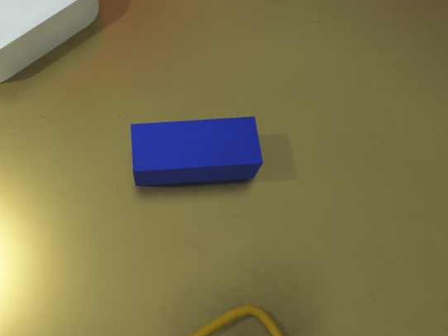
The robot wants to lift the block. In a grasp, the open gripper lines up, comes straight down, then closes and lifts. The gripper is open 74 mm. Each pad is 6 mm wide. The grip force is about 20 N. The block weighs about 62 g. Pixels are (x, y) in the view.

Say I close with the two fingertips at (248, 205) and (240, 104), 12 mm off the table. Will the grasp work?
Yes.
